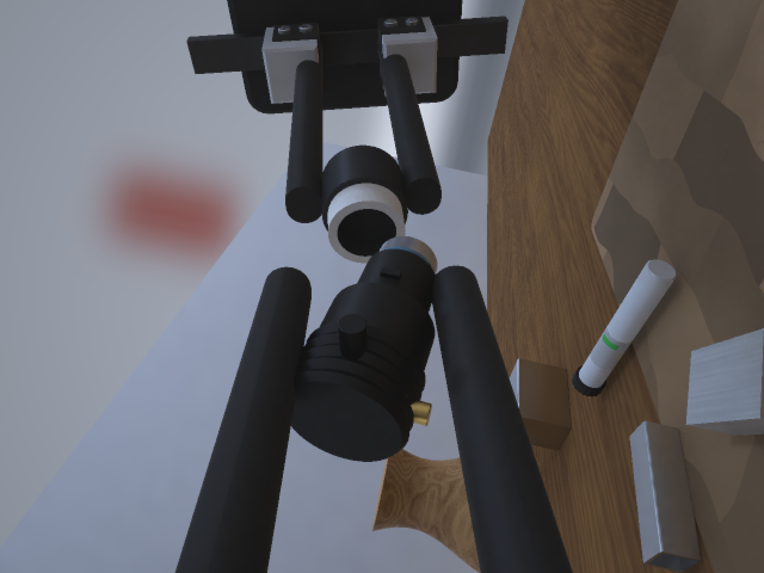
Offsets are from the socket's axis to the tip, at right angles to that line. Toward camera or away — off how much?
3.2 mm toward the camera.

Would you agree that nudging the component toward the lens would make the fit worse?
Yes

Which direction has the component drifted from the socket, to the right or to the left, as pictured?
It has drifted to the right.

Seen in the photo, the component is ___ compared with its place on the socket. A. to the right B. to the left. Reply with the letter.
A

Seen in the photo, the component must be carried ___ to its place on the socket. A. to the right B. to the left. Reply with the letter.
B

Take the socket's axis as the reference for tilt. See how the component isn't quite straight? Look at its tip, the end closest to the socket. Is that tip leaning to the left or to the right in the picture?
Right

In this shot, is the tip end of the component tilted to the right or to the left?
It's tilted to the right.

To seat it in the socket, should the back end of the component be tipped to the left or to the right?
right

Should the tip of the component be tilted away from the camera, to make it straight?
No

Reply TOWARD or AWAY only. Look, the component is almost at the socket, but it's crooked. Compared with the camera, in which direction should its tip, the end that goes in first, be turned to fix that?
TOWARD
